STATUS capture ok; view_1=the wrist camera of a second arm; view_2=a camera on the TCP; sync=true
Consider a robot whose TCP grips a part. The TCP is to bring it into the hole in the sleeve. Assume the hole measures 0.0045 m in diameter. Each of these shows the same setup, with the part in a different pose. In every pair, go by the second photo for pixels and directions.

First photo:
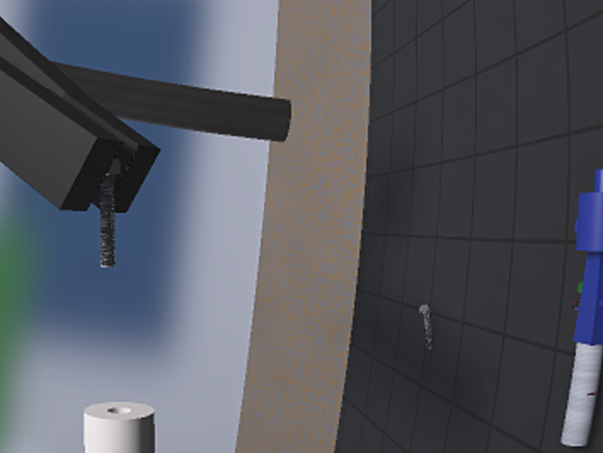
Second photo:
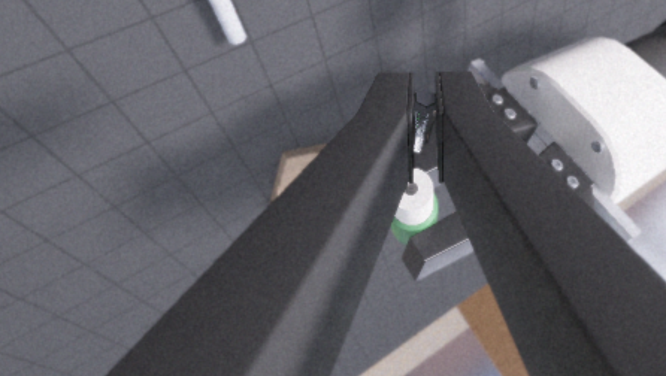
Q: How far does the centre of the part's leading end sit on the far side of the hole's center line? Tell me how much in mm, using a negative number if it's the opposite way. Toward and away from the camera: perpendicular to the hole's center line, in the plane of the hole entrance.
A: -1
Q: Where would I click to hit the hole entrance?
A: [410, 188]
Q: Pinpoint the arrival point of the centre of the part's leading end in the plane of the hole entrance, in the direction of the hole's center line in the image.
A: [417, 191]

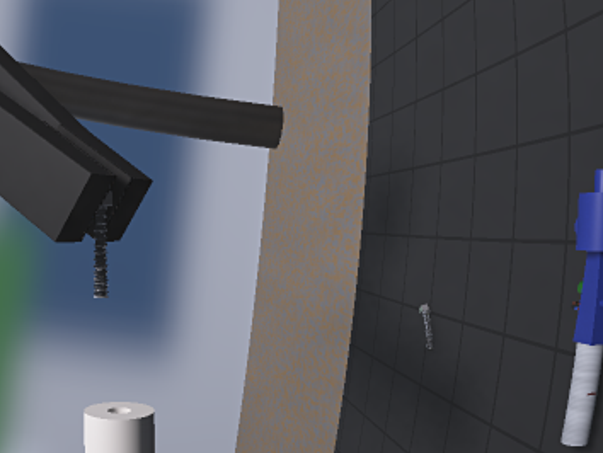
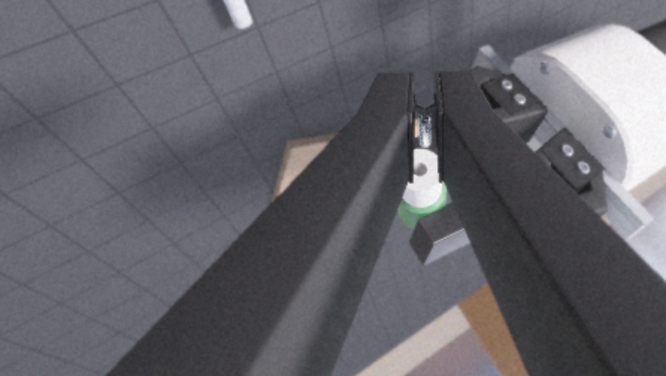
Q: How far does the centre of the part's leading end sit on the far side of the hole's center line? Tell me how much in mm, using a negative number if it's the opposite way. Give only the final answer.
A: -3
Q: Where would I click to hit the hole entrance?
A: [420, 169]
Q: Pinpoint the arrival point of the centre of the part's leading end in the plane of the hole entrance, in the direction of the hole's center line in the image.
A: [425, 178]

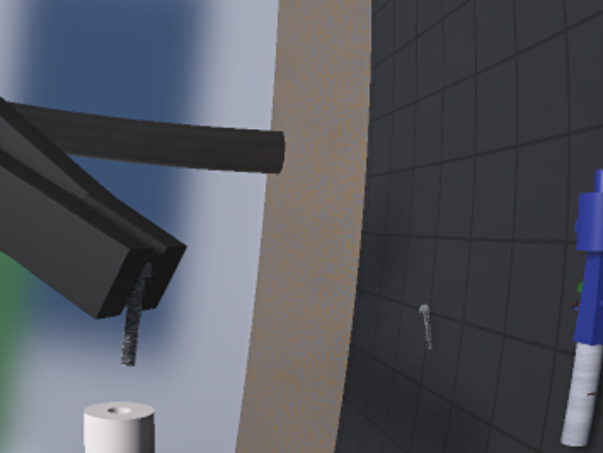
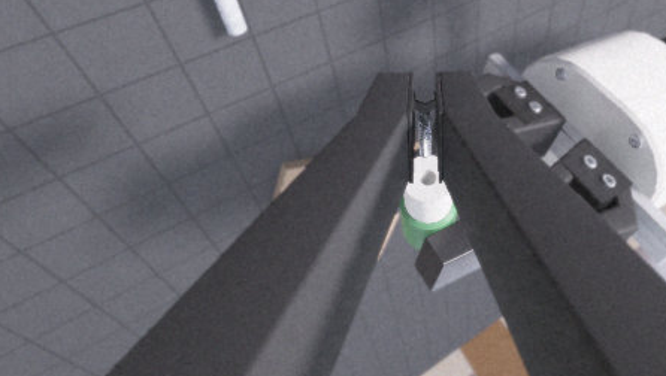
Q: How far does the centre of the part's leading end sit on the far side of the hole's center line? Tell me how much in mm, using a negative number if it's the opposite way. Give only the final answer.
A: 2
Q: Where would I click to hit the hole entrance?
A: [428, 177]
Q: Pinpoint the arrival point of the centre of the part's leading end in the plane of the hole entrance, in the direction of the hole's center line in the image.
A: [425, 172]

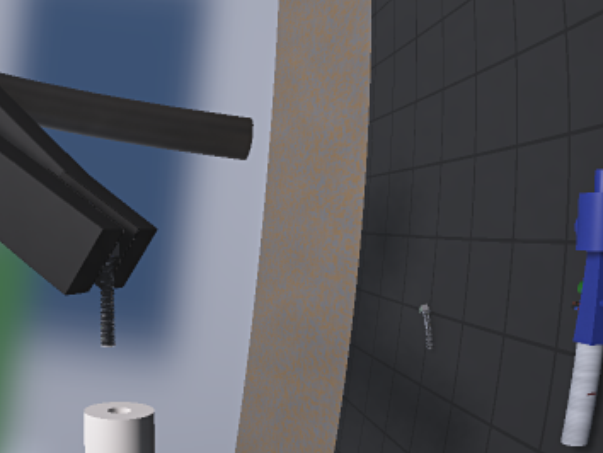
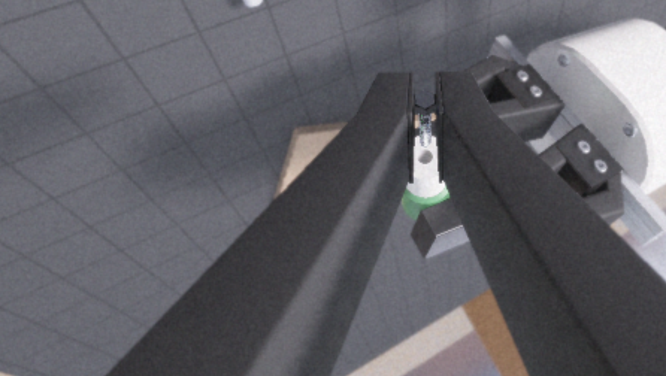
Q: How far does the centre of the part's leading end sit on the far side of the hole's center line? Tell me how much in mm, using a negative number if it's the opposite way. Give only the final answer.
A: -2
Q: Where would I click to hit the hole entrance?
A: [425, 156]
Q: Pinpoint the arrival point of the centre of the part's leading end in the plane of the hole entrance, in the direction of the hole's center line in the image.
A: [425, 164]

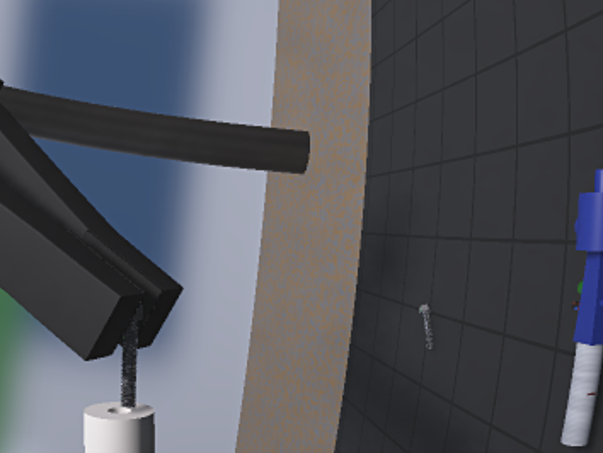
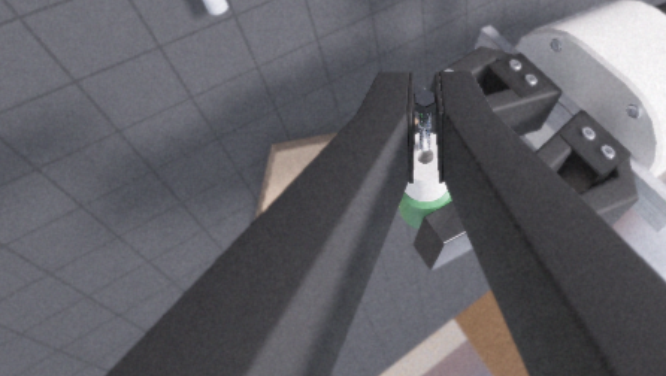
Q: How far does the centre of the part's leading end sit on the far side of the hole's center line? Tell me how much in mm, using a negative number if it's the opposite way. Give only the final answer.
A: 2
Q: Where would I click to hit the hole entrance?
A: [425, 155]
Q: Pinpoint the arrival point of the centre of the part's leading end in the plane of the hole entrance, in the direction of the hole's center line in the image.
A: [424, 148]
